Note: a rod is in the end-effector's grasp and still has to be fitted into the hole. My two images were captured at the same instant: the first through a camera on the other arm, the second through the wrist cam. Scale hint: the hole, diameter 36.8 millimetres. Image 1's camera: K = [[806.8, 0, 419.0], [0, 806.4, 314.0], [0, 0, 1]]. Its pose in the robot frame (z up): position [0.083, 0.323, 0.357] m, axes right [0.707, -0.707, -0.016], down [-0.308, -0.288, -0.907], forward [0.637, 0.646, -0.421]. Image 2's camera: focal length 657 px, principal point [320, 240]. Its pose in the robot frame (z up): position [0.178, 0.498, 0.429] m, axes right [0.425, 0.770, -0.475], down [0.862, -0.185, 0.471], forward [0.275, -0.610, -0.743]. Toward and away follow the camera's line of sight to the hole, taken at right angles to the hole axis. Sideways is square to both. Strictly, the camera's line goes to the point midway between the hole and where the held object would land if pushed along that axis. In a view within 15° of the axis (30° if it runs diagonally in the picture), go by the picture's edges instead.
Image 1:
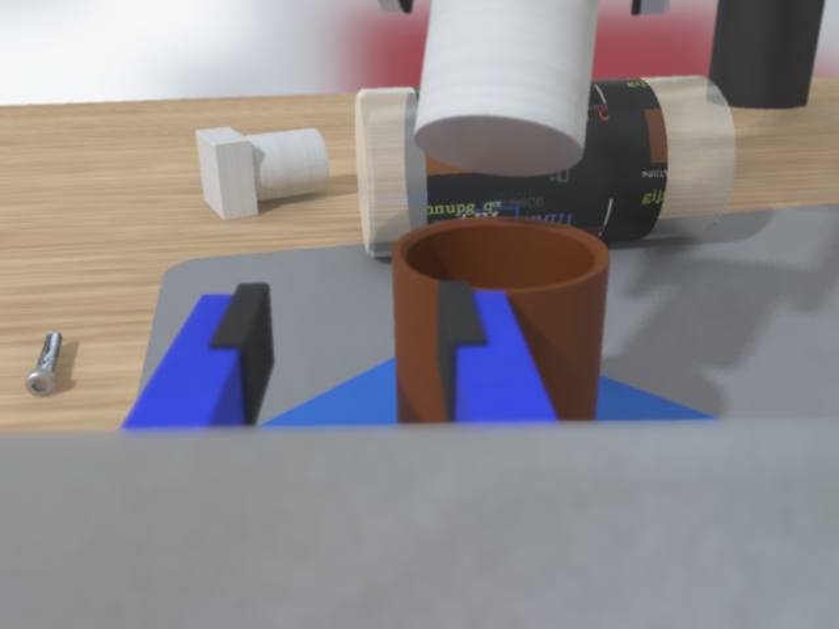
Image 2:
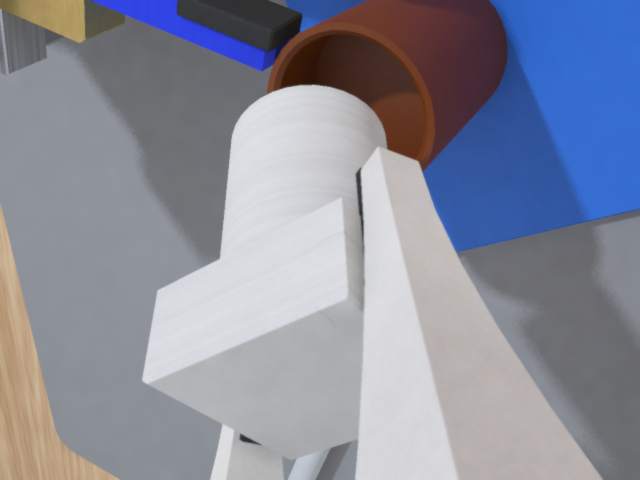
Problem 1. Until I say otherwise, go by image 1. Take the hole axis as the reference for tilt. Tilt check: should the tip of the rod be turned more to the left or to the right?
right
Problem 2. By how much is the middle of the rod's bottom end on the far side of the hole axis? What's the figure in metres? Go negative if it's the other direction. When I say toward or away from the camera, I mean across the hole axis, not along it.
+0.0011
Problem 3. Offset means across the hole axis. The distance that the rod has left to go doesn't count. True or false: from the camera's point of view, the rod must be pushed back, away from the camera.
False
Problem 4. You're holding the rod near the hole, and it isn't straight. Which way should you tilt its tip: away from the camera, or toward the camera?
away
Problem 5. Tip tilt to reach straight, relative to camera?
33° away from the camera.
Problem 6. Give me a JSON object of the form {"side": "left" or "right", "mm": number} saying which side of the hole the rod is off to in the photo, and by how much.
{"side": "left", "mm": 0.9}
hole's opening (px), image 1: [499, 249]
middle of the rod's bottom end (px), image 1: [497, 148]
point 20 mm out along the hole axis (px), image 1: [502, 147]
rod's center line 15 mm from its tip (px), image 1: [506, 72]
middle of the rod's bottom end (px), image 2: [309, 149]
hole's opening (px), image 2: [345, 118]
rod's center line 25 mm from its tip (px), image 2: [310, 242]
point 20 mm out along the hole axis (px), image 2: [302, 150]
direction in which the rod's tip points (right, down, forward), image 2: [-0.02, -0.75, 0.66]
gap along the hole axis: 0.0196 m
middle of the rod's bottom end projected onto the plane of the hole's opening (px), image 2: [351, 117]
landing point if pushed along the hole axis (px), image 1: [494, 247]
